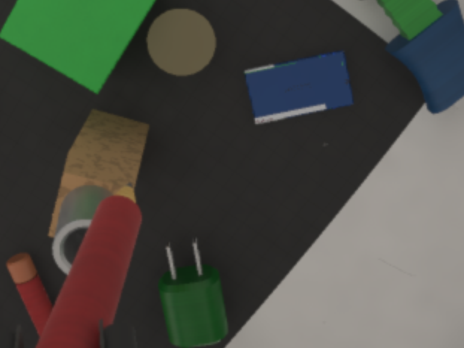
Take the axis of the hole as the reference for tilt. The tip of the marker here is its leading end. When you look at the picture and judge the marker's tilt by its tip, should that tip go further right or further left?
The tip should go further left.

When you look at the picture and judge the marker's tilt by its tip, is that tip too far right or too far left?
The tip is too far right.

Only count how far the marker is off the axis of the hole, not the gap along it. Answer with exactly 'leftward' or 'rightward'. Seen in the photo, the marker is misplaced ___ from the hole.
rightward

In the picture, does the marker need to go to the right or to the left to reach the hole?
It needs to go to the left.

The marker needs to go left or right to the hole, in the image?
Left

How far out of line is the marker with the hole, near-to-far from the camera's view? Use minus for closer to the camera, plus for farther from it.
-24.4 mm

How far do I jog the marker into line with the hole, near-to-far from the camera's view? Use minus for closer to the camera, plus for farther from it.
+24.4 mm
